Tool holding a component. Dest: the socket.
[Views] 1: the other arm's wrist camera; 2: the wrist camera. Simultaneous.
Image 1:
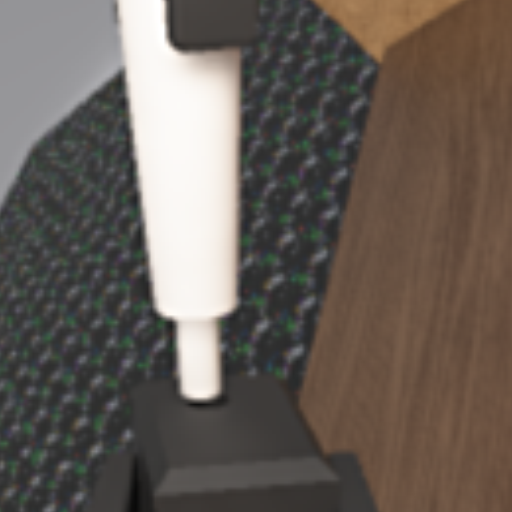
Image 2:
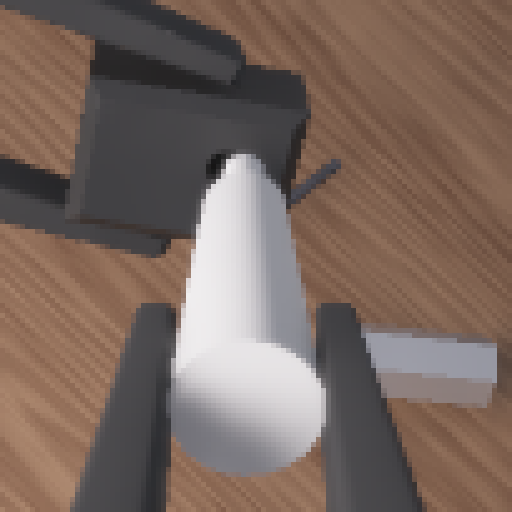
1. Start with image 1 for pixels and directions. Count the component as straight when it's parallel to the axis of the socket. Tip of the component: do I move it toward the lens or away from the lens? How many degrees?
Toward the lens, 3°
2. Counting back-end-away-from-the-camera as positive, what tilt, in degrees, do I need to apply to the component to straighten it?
3 degrees
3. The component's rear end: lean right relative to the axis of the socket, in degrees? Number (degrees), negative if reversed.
-2
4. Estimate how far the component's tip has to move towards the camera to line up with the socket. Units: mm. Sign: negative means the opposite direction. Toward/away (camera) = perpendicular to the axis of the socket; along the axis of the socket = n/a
2.3
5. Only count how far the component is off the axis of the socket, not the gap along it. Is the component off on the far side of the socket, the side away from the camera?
Yes
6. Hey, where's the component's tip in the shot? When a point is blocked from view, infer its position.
[201, 389]
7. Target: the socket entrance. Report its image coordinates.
[207, 399]
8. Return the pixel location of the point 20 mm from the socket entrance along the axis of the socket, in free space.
[205, 263]
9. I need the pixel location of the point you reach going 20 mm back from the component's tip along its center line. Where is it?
[193, 257]
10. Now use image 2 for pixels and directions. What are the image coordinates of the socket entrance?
[227, 170]
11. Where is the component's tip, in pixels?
[244, 171]
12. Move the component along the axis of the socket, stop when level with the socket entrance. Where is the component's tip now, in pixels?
[244, 170]
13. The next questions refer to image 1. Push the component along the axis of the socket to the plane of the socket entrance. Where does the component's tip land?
[201, 393]
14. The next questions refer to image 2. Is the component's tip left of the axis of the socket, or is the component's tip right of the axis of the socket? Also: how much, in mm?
2.4 mm right
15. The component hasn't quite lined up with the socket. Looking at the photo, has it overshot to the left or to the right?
It has overshot to the right.
